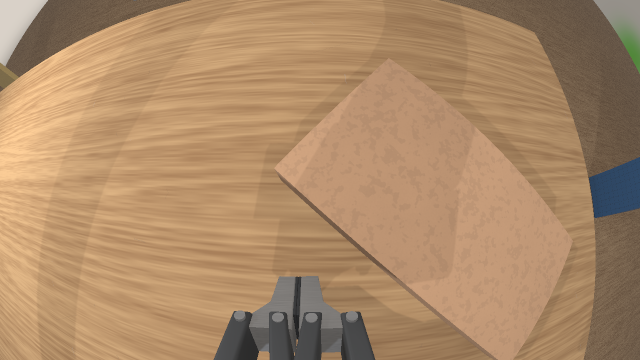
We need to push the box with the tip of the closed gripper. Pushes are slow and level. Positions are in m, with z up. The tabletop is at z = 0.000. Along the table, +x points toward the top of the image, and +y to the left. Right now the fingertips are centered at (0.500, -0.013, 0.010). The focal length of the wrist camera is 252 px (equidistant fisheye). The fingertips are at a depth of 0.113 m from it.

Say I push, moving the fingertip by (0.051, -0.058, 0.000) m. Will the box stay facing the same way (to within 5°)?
No

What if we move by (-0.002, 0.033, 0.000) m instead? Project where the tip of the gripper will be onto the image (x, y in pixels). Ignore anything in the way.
(235, 290)
